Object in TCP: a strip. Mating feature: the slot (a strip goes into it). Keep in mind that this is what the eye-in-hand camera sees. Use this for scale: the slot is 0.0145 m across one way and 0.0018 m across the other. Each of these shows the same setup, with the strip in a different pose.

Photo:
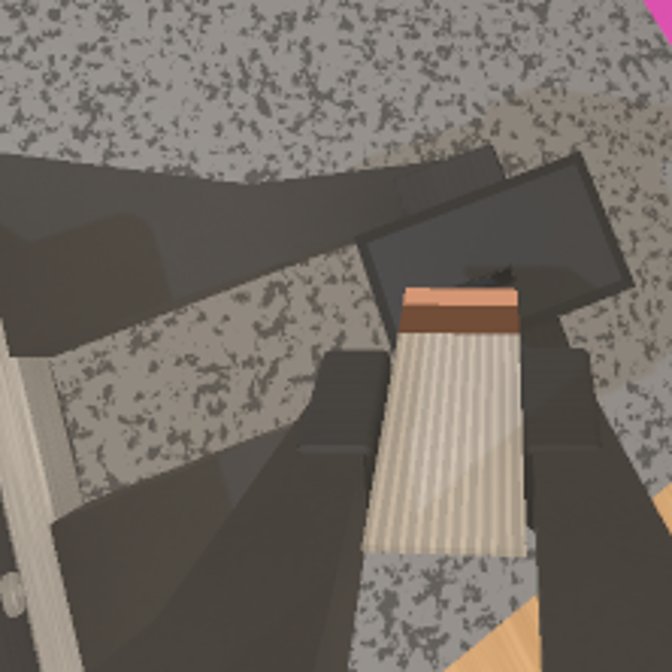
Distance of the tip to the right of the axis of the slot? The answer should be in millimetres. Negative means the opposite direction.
0.0
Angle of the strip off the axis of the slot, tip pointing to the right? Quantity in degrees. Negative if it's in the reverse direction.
1
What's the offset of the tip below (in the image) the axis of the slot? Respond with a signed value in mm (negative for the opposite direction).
0.2
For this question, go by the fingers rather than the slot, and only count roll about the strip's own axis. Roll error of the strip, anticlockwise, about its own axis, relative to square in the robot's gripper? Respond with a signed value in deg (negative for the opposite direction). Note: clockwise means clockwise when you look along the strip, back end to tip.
-2
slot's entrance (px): (463, 292)

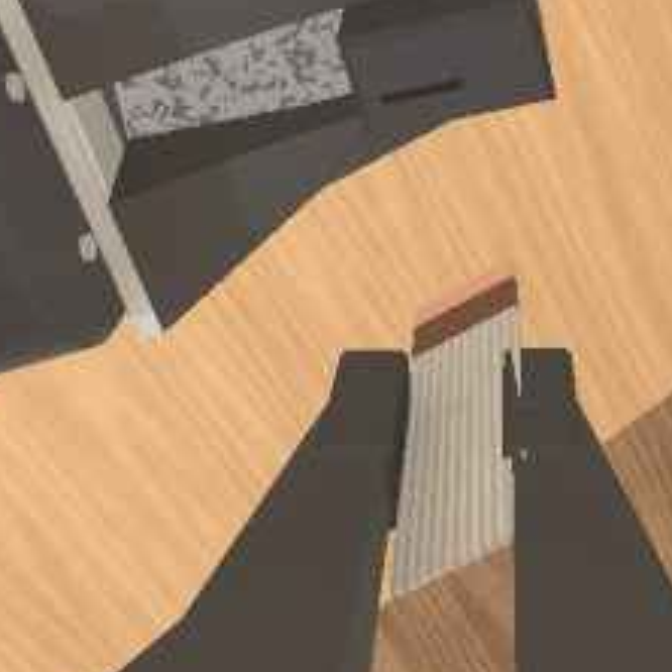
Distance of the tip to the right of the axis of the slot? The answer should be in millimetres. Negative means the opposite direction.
7.0
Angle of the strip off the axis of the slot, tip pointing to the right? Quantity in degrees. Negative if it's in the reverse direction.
1
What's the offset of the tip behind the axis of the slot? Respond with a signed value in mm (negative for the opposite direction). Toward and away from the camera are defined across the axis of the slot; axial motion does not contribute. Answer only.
-3.6
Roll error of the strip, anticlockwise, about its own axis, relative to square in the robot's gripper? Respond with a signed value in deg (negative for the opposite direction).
29
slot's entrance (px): (421, 92)

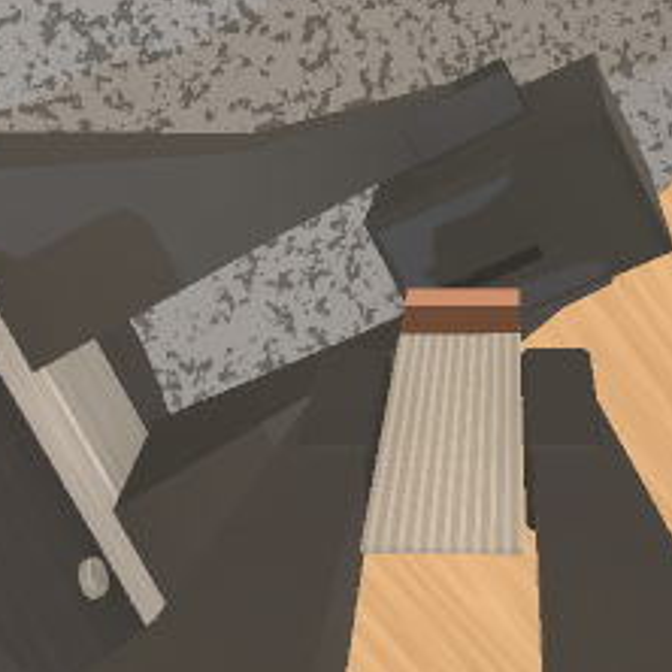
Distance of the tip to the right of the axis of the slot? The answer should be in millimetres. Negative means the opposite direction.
-2.8
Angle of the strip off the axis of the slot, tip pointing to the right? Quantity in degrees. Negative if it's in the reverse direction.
-2
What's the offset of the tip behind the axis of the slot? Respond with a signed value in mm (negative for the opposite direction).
1.3
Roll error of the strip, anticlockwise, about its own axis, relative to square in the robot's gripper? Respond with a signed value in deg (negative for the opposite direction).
0
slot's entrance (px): (488, 274)

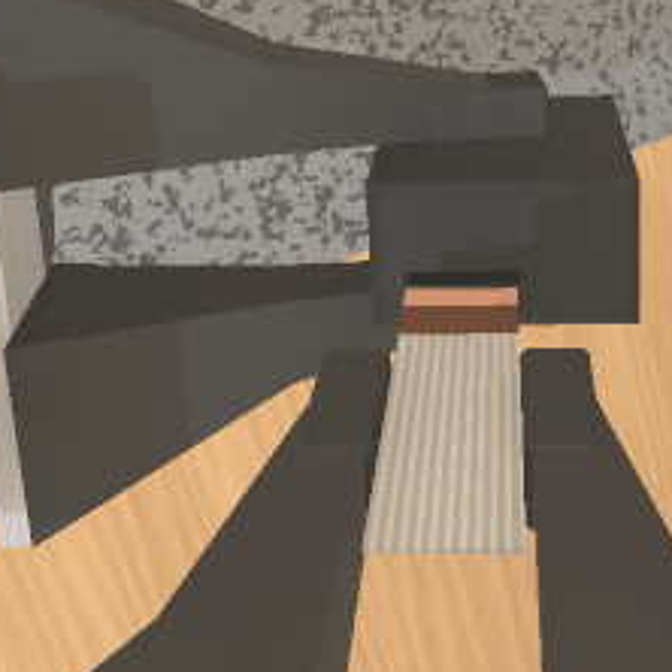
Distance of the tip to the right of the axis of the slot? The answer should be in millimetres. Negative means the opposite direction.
0.0
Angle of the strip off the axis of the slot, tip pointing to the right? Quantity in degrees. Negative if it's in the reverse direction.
0
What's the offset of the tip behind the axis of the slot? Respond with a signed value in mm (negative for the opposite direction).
0.0
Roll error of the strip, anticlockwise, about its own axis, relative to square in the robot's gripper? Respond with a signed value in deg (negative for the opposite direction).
0
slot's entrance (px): (462, 278)

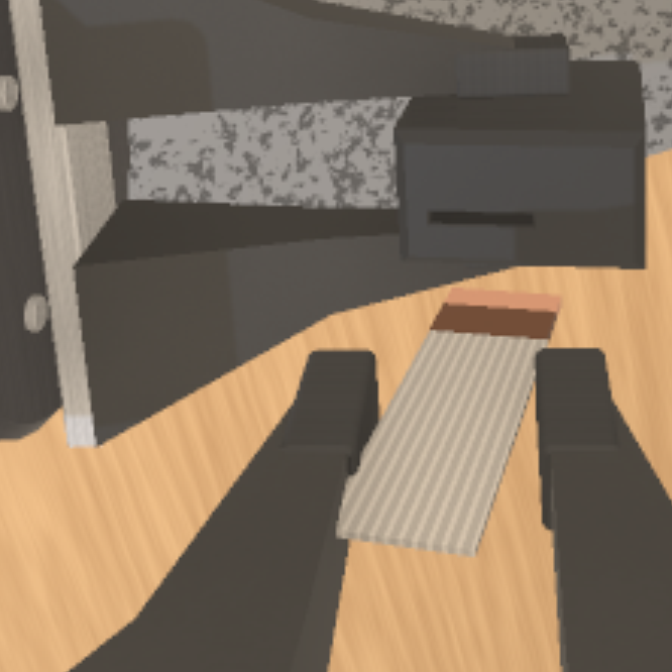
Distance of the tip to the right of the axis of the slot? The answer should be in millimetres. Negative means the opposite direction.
5.5
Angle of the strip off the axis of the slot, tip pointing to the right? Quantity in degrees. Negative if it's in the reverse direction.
7
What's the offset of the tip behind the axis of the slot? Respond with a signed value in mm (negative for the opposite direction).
1.3
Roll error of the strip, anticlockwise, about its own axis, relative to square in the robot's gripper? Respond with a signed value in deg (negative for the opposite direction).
2
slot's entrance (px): (480, 219)

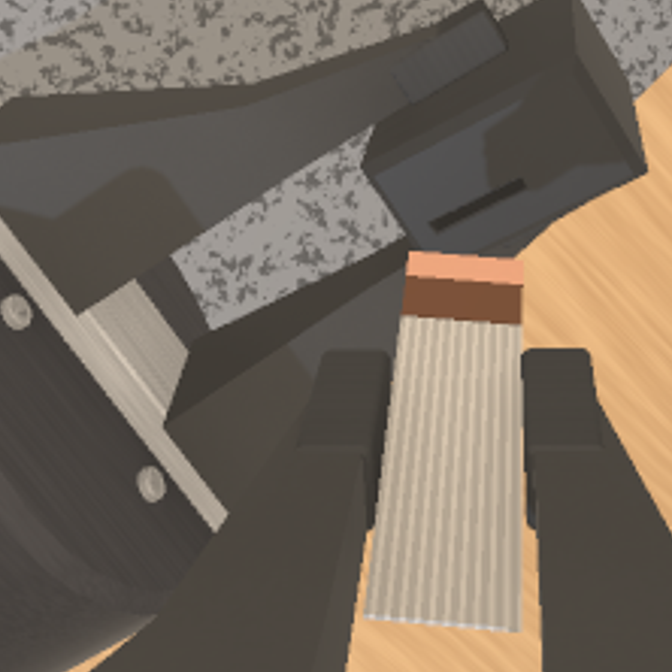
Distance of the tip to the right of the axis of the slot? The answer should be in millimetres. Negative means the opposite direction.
-0.8
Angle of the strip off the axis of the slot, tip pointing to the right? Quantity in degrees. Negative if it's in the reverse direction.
-2
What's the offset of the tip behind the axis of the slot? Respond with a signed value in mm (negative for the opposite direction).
-2.4
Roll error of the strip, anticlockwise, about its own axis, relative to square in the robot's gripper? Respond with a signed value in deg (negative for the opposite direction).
-6
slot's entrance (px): (477, 206)
